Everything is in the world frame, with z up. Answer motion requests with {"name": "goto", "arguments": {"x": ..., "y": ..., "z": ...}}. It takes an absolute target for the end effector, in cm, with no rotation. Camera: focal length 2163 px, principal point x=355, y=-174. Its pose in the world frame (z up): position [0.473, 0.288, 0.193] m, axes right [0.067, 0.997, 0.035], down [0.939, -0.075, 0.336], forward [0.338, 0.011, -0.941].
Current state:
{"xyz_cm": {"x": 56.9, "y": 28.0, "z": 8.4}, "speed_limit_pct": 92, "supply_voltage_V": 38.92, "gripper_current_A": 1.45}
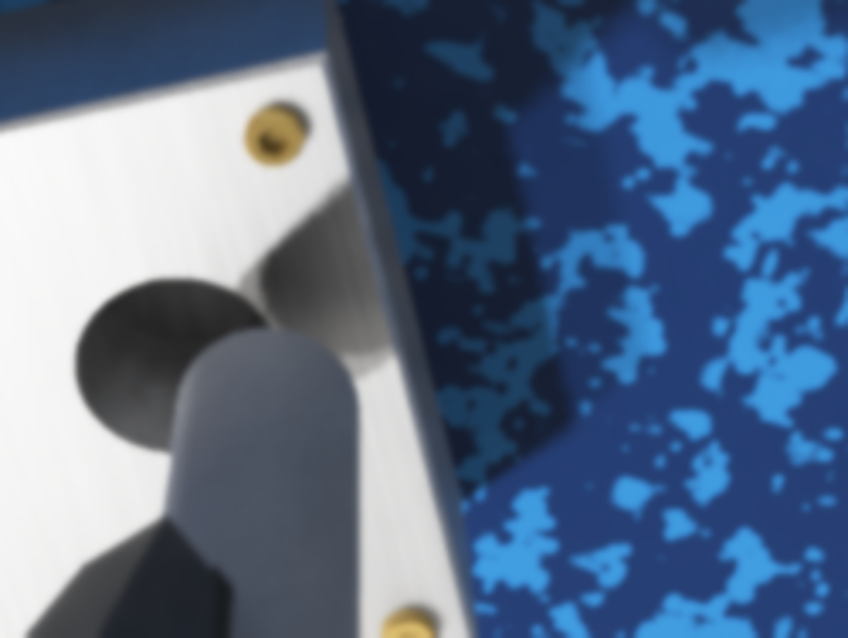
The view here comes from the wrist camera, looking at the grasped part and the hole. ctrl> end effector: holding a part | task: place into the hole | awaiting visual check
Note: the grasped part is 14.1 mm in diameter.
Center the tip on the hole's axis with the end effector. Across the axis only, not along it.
{"name": "goto", "arguments": {"x": 57.0, "y": 27.2, "z": 8.4}}
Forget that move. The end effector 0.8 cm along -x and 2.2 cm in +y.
{"name": "goto", "arguments": {"x": 56.1, "y": 30.2, "z": 8.4}}
